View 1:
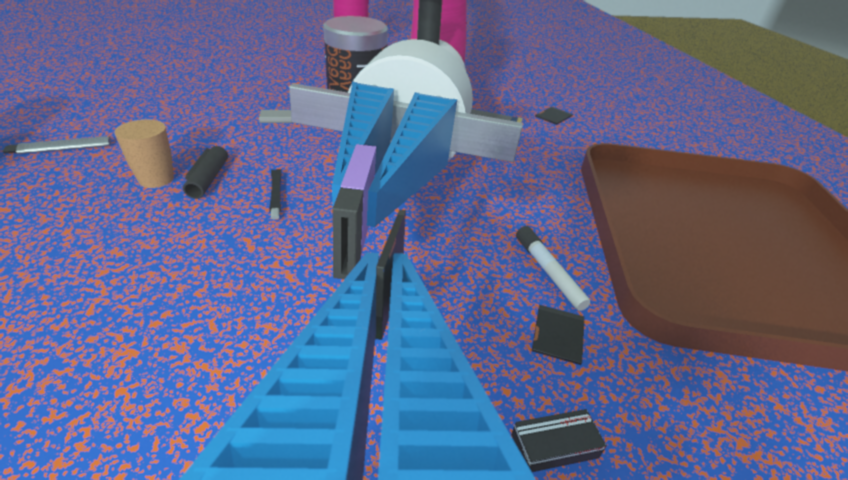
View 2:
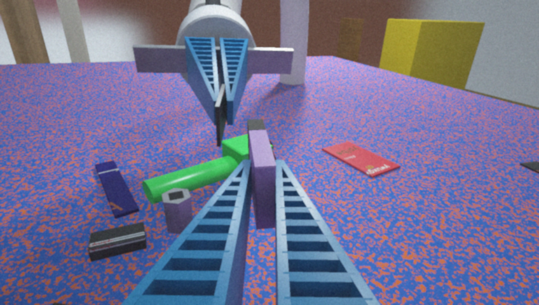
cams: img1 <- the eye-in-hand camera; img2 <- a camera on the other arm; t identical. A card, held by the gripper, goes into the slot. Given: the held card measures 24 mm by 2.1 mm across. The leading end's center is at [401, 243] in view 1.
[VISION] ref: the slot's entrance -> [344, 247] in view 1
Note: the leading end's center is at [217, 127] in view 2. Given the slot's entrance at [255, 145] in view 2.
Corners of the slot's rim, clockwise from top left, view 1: [340, 216], [348, 217], [347, 274], [340, 274]
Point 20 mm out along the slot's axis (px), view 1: [332, 287]
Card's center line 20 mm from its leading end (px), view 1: [388, 279]
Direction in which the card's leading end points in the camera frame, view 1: [0.14, -0.50, 0.85]
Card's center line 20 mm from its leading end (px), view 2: [222, 111]
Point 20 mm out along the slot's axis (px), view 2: [252, 130]
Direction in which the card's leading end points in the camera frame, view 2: [0.02, 0.54, -0.84]
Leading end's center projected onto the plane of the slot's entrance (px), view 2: [217, 132]
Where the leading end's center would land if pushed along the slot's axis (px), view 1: [402, 232]

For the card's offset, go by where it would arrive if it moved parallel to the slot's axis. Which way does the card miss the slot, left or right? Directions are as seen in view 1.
right

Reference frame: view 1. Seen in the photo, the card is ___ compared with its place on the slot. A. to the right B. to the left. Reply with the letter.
A

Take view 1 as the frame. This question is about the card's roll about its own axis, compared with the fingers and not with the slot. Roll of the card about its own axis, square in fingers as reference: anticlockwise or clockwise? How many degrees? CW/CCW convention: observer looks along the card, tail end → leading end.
1 degree clockwise

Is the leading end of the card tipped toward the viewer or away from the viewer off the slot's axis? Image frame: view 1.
Away

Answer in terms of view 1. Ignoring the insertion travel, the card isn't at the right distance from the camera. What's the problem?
It's too close to the camera.

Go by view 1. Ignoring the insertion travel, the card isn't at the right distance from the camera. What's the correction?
Move it farther from the camera.

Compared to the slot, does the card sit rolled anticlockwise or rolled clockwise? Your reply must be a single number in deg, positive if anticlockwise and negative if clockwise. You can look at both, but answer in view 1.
3

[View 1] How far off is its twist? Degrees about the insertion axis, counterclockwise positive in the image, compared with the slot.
+3

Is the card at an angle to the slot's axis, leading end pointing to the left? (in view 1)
No

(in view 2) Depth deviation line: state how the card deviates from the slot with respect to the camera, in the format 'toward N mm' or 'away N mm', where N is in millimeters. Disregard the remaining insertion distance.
toward 9.0 mm
